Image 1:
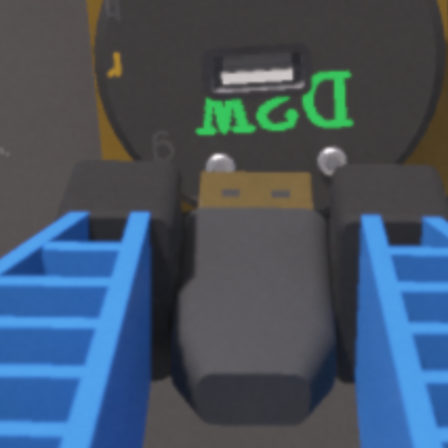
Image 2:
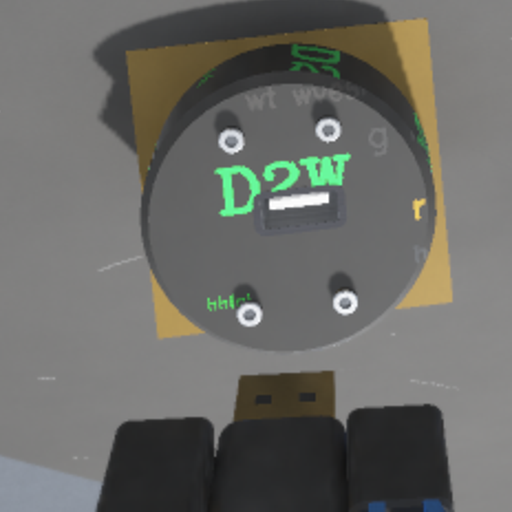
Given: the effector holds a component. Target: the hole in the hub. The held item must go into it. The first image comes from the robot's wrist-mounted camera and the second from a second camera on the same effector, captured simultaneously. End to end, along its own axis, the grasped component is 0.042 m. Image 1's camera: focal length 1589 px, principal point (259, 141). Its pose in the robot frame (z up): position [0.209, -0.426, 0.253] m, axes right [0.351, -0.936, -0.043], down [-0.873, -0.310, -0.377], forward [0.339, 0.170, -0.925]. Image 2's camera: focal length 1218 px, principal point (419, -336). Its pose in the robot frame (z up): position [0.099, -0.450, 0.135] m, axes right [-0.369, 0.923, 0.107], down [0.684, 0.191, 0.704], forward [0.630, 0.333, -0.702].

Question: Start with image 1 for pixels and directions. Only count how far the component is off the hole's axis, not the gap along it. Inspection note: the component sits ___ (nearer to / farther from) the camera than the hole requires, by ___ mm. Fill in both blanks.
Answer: Farther from, 0.7 mm
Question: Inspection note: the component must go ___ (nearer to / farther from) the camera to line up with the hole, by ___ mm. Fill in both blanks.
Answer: Nearer to, 0.7 mm
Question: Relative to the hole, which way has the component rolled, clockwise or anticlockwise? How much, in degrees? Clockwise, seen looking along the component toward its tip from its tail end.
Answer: clockwise, 4.5°
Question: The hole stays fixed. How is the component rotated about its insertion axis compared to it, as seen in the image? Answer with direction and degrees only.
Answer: clockwise 4.5 degrees
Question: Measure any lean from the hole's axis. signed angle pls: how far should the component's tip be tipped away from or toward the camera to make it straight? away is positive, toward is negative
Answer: +5.3°
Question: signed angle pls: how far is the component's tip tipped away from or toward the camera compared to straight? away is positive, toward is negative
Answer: -5.3°
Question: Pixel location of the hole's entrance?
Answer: (257, 72)
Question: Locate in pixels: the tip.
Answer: (255, 189)
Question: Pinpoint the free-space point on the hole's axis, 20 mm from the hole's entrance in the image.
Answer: (256, 116)
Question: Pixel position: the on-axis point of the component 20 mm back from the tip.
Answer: (254, 277)
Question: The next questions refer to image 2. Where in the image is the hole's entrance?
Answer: (299, 210)
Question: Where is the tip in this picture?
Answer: (287, 390)
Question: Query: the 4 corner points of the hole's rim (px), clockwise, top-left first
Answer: (259, 199), (337, 190), (340, 220), (262, 229)
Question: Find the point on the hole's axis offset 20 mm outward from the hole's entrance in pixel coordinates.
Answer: (295, 281)
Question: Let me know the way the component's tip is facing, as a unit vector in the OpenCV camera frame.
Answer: [-0.06, 0.02, 1.00]
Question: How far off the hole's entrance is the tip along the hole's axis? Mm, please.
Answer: 44.5 mm
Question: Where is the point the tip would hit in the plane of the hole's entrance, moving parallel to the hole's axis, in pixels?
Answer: (299, 206)
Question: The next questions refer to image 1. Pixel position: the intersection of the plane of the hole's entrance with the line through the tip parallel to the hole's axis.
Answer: (257, 77)
